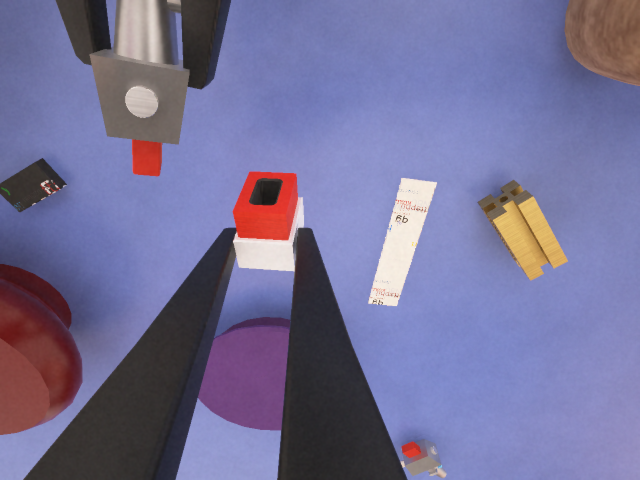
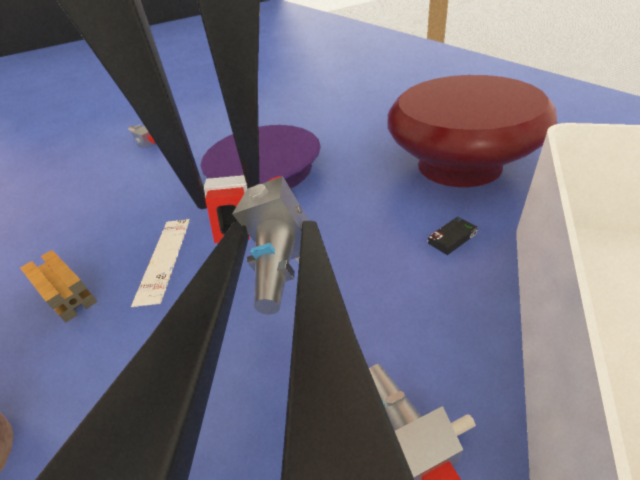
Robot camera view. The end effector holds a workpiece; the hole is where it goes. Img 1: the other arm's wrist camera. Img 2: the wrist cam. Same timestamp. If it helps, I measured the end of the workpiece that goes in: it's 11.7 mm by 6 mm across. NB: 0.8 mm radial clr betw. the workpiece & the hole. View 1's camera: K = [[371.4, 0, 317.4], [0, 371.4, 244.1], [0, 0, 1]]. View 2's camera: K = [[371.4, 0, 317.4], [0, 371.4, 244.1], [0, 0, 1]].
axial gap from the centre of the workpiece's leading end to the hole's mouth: 0.0196 m
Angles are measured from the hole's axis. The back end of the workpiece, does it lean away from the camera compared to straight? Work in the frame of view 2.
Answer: Yes
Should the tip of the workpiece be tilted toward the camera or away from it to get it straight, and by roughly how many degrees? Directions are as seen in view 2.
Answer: Away from the camera, 19°
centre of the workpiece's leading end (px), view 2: (281, 188)
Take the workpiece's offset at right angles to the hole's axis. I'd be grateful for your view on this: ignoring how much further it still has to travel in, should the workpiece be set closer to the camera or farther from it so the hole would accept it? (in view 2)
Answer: farther
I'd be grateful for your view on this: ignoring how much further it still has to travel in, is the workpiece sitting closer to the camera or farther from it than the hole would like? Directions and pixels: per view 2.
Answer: closer
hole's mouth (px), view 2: (228, 219)
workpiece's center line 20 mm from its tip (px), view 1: (147, 83)
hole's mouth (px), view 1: (266, 191)
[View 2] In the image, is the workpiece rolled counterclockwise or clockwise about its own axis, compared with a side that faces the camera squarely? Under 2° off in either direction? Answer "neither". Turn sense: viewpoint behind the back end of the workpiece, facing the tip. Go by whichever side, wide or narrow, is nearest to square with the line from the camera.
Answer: counterclockwise
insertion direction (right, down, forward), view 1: [0.01, 0.72, 0.69]
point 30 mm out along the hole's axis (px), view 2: (225, 252)
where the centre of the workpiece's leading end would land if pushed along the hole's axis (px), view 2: (277, 173)
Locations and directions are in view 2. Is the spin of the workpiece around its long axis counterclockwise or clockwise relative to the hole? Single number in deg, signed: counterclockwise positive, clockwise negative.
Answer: 22
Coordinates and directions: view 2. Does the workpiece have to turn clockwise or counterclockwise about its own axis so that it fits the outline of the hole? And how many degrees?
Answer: 22° clockwise
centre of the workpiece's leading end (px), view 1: (148, 168)
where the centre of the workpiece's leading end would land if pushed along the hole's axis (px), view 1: (170, 226)
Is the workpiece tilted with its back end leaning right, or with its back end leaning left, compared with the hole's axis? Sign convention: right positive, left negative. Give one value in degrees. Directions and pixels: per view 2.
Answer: -9
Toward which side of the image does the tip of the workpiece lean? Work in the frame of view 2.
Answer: Right
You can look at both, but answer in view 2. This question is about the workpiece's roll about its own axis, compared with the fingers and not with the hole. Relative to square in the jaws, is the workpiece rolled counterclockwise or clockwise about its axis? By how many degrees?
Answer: 22° counterclockwise
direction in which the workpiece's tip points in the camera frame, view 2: [0.01, -0.72, 0.69]
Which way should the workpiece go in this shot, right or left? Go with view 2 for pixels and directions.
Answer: It should go left.
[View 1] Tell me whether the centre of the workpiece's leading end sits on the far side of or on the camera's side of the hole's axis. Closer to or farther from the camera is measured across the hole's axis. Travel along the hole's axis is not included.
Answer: camera's side
